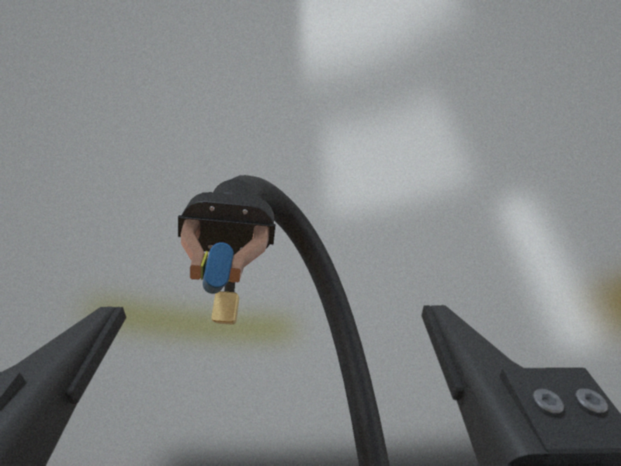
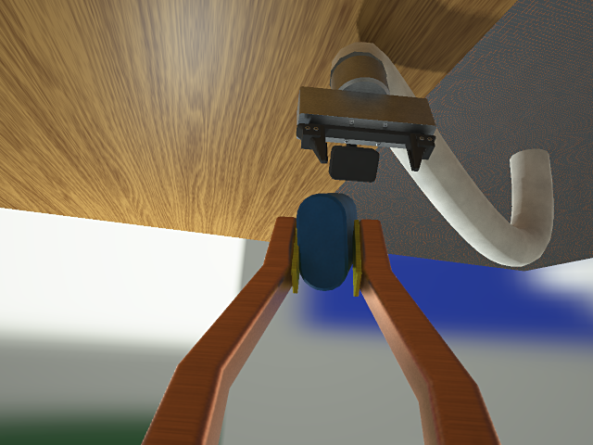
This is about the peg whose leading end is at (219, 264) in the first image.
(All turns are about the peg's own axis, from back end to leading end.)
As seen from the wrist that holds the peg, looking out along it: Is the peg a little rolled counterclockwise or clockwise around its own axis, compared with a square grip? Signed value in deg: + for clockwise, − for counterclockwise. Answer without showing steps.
-5
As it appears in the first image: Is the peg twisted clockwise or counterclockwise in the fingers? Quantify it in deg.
Clockwise, 5°
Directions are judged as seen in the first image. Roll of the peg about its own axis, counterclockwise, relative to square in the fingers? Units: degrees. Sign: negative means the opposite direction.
-5
